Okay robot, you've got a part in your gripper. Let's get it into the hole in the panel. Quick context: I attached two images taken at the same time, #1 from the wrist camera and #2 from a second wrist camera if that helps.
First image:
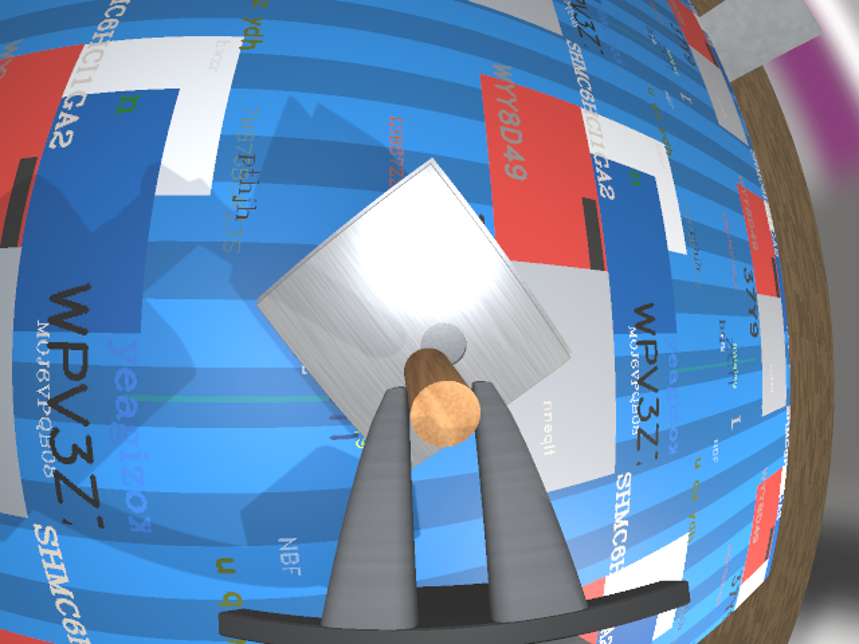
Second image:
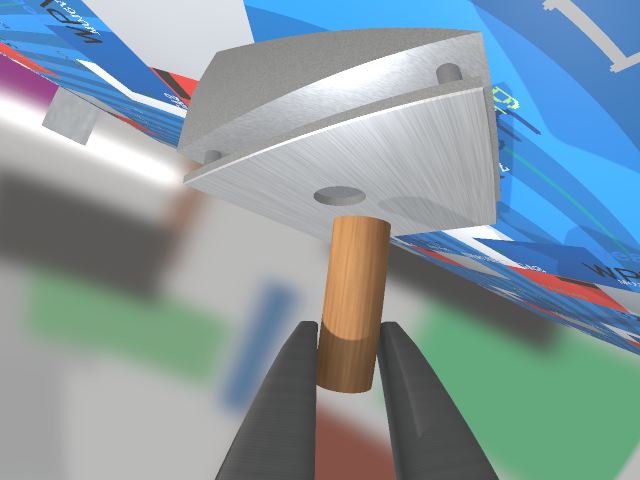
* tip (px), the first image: [427, 371]
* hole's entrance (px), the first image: [443, 345]
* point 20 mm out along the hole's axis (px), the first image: [445, 361]
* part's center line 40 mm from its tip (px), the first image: [443, 409]
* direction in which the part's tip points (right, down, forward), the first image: [-0.09, -0.10, 0.99]
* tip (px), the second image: [362, 223]
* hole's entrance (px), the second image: [339, 196]
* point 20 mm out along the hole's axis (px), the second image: [339, 263]
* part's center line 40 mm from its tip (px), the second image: [344, 370]
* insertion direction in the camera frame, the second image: [0.03, -0.97, 0.24]
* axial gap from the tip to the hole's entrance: 9.9 mm
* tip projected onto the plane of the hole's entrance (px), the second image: [361, 189]
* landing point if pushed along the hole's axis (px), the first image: [428, 363]

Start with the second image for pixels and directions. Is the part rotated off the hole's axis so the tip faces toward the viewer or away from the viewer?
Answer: toward

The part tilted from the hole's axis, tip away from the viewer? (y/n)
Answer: no

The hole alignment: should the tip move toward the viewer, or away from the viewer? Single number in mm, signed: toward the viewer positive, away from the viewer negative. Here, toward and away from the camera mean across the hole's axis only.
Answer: -5.3

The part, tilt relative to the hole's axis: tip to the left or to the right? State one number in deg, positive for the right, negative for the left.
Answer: 6

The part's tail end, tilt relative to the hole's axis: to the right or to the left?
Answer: left

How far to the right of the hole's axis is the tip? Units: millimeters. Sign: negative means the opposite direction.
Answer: 6.4

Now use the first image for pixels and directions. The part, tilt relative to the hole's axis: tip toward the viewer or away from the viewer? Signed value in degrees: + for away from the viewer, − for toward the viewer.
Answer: 4

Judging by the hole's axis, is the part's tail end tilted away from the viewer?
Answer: no
